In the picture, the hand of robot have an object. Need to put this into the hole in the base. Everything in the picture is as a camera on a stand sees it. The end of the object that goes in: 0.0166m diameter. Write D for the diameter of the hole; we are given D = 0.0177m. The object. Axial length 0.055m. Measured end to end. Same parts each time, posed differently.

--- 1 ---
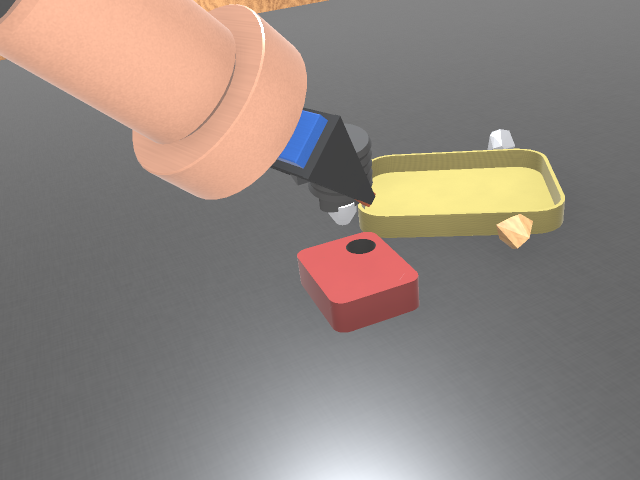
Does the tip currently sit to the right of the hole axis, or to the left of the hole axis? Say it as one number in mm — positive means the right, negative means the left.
-8.9
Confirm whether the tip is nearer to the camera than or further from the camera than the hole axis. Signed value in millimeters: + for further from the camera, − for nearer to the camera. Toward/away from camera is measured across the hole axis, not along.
3.2
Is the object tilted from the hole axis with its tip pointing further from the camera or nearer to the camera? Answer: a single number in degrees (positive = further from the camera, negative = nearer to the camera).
12.4
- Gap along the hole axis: 16.5 mm

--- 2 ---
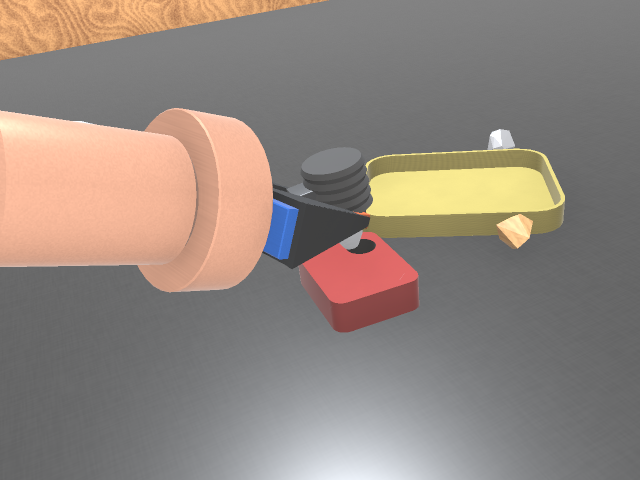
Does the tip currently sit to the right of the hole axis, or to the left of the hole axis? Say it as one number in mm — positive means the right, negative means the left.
-5.6
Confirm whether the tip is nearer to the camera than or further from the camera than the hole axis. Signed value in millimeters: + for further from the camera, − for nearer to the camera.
-2.2
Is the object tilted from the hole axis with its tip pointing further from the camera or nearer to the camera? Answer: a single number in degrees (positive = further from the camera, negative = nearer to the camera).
1.6
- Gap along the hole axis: 2.6 mm

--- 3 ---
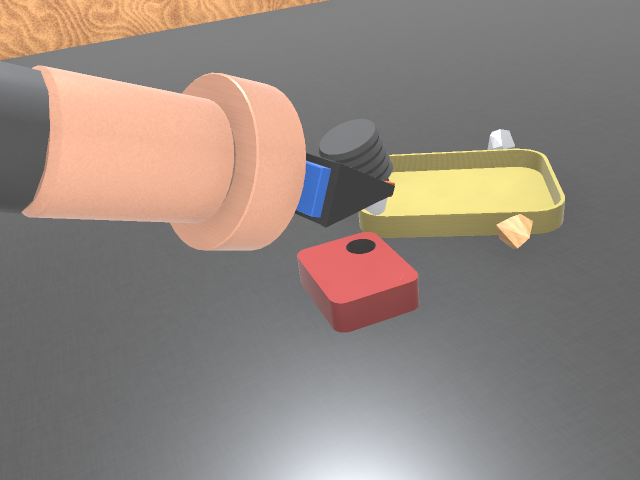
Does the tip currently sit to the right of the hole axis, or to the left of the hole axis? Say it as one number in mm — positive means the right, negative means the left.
12.0
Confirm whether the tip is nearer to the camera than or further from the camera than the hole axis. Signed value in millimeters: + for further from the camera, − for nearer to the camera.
19.4
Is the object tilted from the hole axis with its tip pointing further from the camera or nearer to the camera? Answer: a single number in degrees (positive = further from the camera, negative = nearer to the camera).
10.5
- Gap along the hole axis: 12.8 mm
